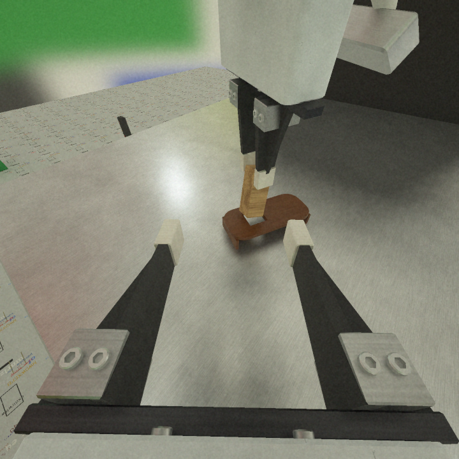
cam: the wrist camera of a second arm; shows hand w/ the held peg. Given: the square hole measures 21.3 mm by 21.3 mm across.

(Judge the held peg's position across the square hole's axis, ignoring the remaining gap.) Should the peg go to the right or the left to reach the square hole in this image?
The right

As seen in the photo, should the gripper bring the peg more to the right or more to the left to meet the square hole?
It should bring it more to the right.

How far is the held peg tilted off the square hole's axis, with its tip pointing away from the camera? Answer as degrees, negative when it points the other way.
-19

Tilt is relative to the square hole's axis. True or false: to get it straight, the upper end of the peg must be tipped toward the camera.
True

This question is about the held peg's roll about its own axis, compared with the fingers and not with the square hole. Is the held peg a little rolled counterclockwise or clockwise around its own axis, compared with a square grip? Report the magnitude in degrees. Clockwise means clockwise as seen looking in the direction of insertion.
3° clockwise

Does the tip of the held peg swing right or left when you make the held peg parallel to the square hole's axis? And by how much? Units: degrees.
4° right

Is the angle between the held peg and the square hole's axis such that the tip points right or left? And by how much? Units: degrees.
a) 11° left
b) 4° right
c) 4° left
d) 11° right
c

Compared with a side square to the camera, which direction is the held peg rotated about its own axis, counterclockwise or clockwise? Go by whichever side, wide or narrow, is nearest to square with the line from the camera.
counterclockwise

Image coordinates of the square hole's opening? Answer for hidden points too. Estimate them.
[254, 216]

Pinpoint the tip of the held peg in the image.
[250, 213]

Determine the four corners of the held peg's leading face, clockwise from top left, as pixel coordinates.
[239, 210], [253, 208], [262, 216], [247, 218]

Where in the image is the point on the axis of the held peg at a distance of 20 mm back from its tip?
[253, 197]

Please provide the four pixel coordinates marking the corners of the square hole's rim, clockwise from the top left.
[242, 213], [257, 208], [266, 219], [250, 225]

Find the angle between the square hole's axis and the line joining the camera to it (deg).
45

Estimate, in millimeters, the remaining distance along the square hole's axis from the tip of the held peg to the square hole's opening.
5.0 mm

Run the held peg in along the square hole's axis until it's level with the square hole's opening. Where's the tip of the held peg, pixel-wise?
[250, 216]

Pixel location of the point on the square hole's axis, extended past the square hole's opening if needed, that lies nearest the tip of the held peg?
[254, 213]

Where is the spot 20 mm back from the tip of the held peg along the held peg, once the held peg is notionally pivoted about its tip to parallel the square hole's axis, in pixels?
[252, 200]
